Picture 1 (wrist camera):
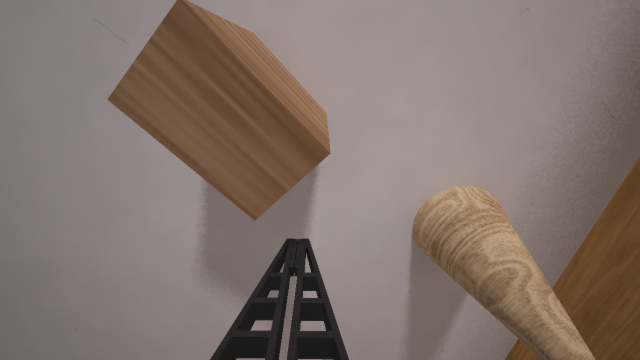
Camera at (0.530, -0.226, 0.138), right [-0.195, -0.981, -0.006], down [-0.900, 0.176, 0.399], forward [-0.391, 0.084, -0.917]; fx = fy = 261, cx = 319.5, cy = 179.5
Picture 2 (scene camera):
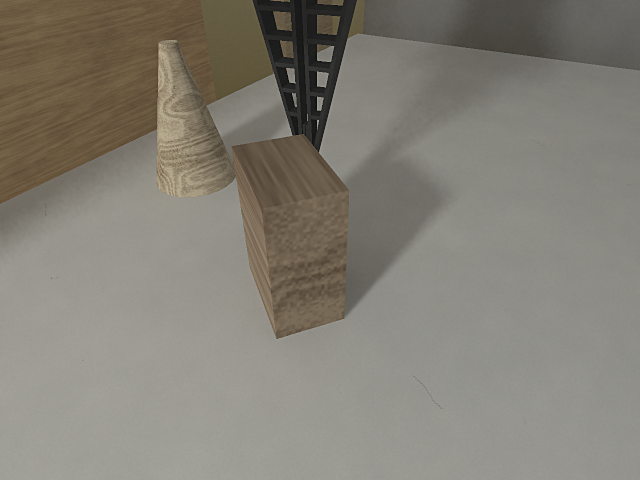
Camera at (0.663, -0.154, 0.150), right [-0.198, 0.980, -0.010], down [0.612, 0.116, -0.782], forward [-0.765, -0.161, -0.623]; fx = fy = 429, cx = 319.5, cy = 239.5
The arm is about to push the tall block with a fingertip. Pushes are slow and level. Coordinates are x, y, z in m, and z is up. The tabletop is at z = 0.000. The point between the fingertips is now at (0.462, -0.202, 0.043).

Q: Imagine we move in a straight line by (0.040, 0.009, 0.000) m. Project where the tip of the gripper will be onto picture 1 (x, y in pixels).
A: (252, 162)

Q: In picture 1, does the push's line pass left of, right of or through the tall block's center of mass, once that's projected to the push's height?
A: Left of it

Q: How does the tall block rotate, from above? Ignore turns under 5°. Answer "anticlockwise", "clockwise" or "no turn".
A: clockwise
